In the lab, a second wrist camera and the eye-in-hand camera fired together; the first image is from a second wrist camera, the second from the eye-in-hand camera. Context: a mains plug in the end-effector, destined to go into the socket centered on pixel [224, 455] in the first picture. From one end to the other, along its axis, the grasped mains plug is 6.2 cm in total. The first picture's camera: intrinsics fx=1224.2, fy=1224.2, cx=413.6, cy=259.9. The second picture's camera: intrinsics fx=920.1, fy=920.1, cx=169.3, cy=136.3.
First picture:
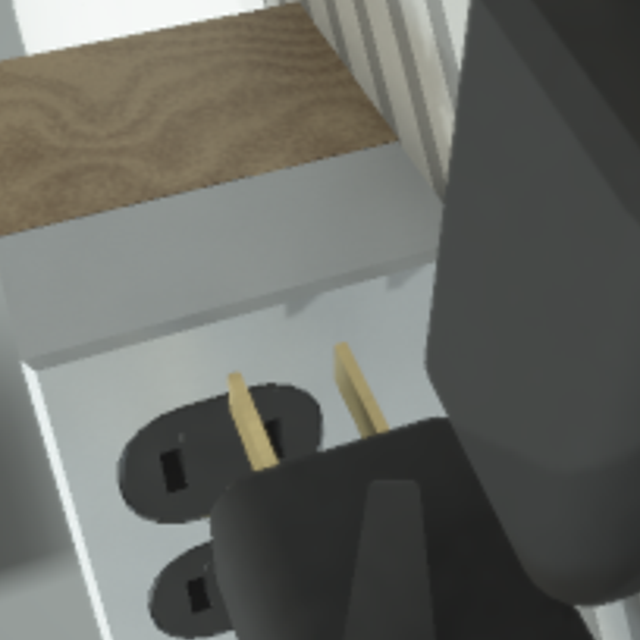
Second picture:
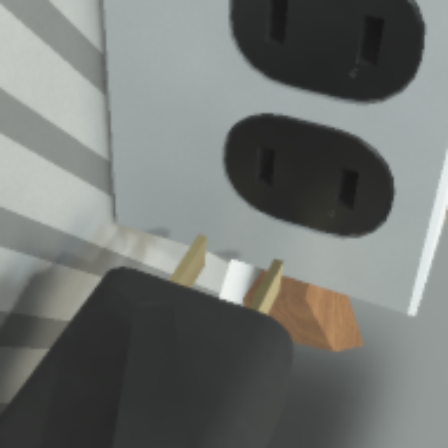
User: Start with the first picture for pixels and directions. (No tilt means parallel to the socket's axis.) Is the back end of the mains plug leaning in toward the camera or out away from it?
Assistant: away
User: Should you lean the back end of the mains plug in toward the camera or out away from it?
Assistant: toward
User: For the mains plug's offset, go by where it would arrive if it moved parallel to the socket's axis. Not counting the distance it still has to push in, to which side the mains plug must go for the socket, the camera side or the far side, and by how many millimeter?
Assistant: To the far side, 14.4 mm.
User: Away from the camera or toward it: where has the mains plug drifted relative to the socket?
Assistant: Toward it
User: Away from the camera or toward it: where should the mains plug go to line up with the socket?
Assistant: Away from it
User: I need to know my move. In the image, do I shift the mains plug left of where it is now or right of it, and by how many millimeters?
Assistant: Left of it, 10.7 mm
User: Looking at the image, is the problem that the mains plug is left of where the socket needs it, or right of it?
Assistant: It's right of it.
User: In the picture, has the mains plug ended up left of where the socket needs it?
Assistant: No
